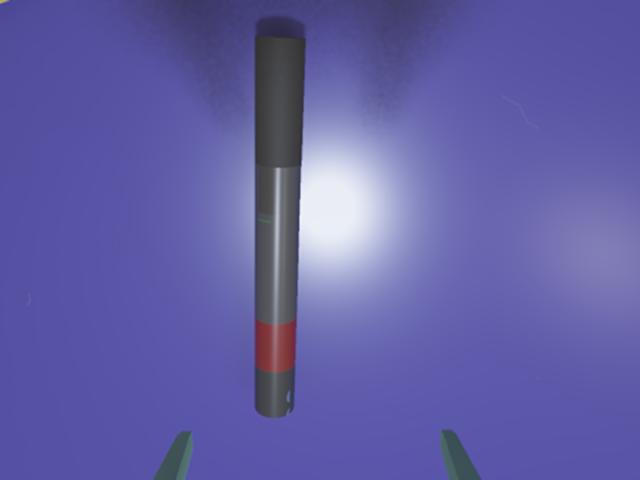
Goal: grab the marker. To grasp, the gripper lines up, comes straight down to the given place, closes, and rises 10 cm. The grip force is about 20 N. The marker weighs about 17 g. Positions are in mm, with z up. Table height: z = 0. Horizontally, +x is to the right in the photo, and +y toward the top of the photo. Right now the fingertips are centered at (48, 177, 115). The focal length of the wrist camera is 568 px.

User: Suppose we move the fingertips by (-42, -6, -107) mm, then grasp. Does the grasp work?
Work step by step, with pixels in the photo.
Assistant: Open fingertips: (136, 248) and (261, 247)
Their height above the table: 8 mm
Way in: a finger hits the marker at (265, 260).
Answer: No

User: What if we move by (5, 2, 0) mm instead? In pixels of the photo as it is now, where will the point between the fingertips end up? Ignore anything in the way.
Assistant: (345, 430)

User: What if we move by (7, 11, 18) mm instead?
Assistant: (367, 461)
